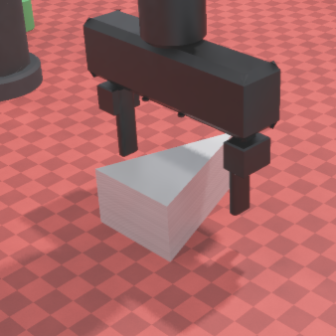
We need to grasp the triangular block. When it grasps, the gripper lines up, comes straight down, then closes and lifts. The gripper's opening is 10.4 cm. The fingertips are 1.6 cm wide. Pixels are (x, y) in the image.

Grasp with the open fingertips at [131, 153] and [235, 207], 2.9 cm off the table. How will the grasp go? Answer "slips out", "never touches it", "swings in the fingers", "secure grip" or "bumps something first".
secure grip
